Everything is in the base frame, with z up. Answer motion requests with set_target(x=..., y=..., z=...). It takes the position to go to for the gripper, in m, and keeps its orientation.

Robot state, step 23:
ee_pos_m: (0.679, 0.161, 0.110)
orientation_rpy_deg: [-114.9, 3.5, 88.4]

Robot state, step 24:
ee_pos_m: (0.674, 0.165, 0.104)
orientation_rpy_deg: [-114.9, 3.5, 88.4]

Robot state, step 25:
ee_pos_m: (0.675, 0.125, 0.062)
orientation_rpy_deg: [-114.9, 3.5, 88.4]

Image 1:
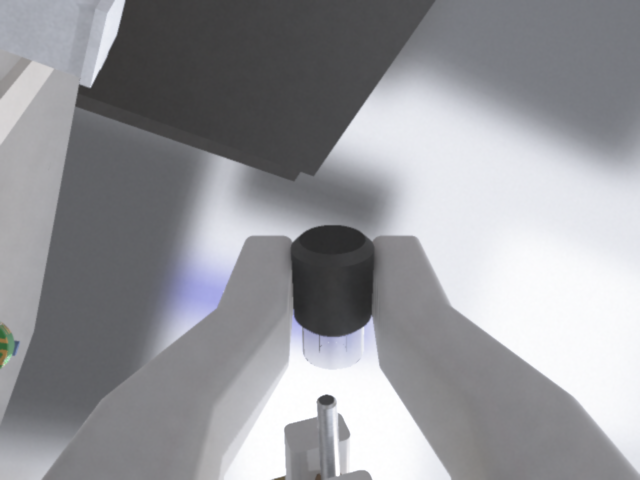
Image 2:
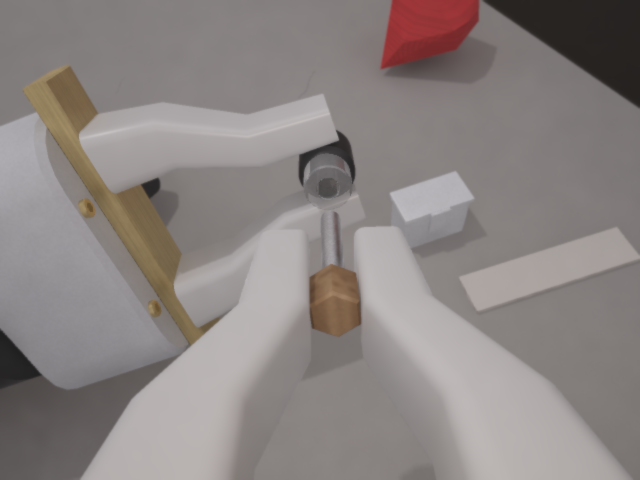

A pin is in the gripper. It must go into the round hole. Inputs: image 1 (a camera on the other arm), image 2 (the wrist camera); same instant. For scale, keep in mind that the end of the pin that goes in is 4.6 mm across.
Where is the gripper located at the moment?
(0.675, 0.125, 0.062)
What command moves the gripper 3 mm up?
set_target(x=0.675, y=0.125, z=0.065)
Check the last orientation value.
[-114.9, 3.5, 88.4]
